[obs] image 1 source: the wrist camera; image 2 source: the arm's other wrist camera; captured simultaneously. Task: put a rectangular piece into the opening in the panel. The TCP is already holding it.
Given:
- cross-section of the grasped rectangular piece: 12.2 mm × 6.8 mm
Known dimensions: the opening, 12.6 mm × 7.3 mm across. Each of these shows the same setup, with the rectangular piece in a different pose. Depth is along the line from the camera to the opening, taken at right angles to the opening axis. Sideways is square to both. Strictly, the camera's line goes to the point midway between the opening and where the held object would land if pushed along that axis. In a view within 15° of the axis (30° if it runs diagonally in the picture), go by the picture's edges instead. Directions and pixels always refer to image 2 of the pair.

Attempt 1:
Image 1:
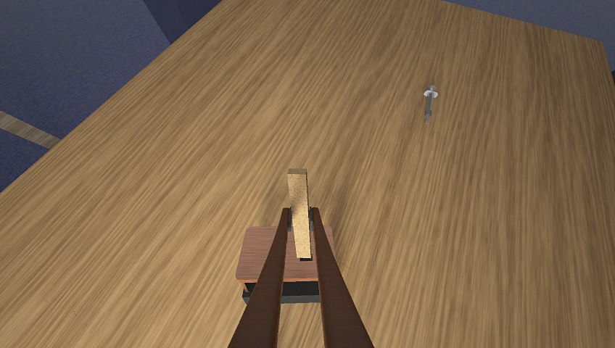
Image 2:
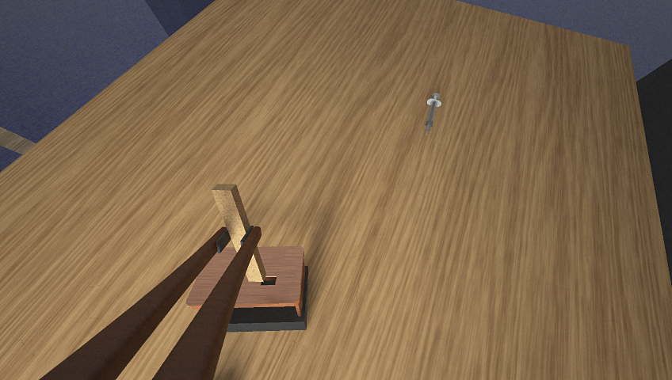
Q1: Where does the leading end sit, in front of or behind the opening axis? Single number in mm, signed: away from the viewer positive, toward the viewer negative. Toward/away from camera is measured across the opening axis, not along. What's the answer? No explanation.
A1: -6.5
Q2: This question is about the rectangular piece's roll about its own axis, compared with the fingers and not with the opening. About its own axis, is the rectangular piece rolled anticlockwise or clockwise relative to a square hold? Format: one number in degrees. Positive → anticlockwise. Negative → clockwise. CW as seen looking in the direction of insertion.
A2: -6
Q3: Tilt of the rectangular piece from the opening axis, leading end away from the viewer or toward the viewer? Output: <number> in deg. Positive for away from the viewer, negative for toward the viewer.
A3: -9
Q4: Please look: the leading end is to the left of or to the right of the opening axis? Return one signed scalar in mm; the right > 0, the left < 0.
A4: -6.8
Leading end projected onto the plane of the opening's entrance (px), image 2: (264, 291)

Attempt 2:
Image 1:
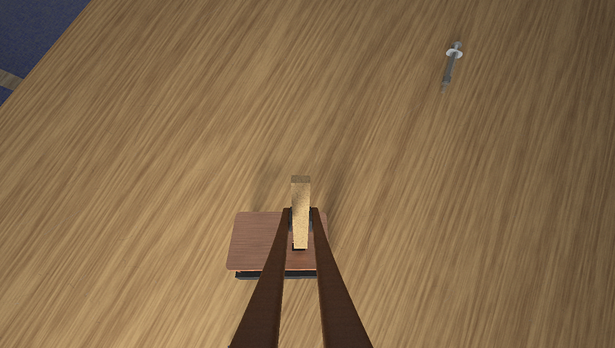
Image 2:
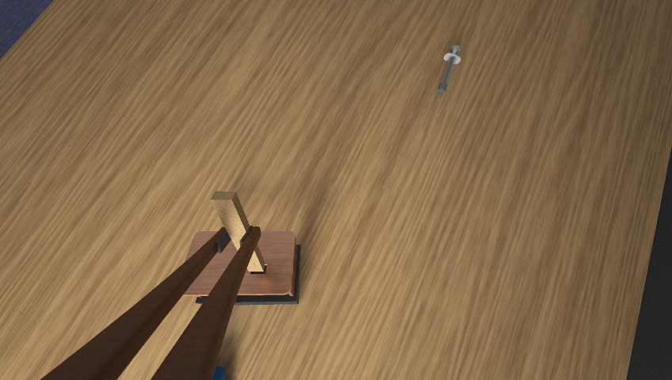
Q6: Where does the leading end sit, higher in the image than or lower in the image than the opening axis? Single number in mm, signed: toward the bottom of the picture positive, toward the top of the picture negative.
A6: 1.1
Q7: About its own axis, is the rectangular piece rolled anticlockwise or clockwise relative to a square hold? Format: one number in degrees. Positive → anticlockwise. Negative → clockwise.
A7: -1
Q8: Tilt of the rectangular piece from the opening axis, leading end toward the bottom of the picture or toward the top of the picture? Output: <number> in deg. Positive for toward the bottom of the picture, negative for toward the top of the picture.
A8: 13
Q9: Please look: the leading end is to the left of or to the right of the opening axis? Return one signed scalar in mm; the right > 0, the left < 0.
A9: 1.5
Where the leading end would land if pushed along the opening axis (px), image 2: (260, 270)
